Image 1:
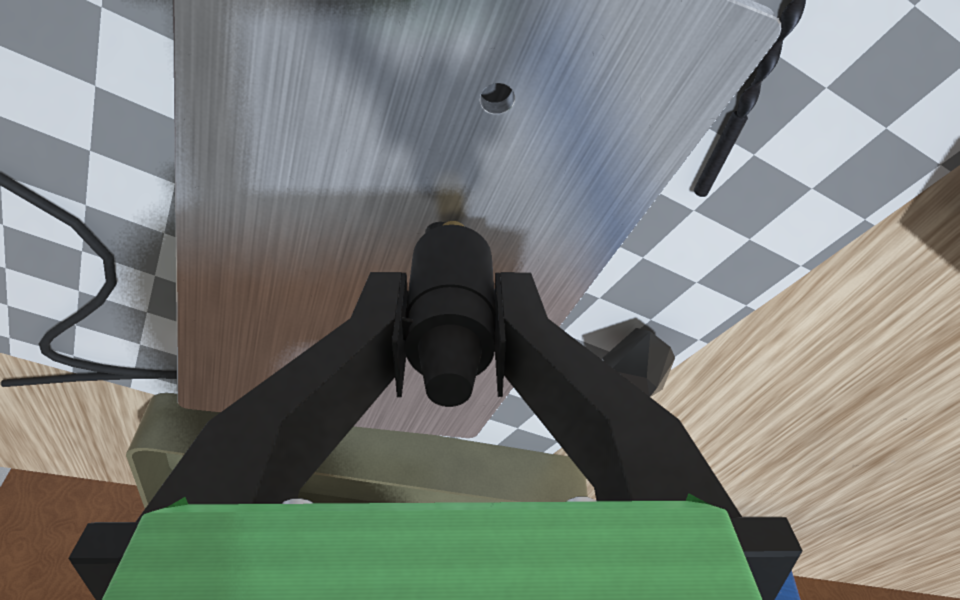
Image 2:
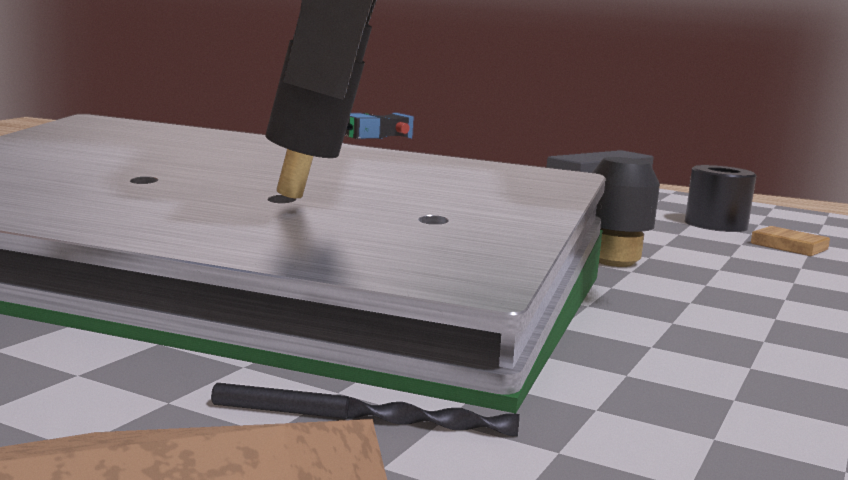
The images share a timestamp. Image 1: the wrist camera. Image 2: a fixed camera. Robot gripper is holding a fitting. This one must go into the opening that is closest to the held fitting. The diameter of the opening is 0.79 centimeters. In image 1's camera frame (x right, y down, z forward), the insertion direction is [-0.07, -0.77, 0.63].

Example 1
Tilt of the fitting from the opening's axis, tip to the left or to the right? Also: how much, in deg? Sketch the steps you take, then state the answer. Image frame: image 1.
Tip at (453, 232)
50 mm back along its center line: (450, 351)
If it were straight, that would be at (462, 389)
The difference has a component of 10.5 px to the left
At about 4.62 px/mm, that's 10.5 / 4.62 = 2.3 mm
Its rear end leans asin(2.3 / 50) = 3° that way, so its tip points to the right
Answer: 3 degrees right
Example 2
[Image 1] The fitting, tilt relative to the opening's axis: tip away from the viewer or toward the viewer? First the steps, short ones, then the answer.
If it were straight, the fitting would be seen about 45° from end-on
It's seen about 30° from end-on
Its rear end leans 45 - 30 = 15° toward the viewer, so its tip points away from the viewer
Answer: Away
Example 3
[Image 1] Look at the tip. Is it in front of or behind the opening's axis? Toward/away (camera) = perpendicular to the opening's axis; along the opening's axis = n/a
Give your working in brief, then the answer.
Image 1: tip at (453, 232), opening at (439, 232)
Image 2: tip at (289, 193), opening at (281, 199)
Let g be the gap along the axis, d the offset away from image 1's camera, and s the offset to the right in image 1
s ≈ 3.7 mm
In image 1 it looks 0.1 mm out along the axis: 0.7 g + 0.71 d - 0.01 s = 0.1
In image 2 it looks 2.0 mm across the axis (right is positive): -0.99 d - 0.12 s = 2.0
Solving: g = 2.7 mm, d = -2.5 mm
Answer: In front
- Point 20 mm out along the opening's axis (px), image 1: (441, 286)
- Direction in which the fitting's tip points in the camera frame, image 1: [-0.02, -0.59, 0.81]
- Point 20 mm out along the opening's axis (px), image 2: (280, 128)
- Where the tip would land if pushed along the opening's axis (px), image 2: (289, 203)
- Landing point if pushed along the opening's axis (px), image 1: (452, 225)
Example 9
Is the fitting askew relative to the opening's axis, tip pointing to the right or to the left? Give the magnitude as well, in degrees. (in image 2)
15 degrees left
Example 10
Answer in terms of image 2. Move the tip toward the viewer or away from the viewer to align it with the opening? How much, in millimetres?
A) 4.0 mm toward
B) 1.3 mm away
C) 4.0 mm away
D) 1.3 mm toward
C
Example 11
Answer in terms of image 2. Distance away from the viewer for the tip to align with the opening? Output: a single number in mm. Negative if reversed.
4.0
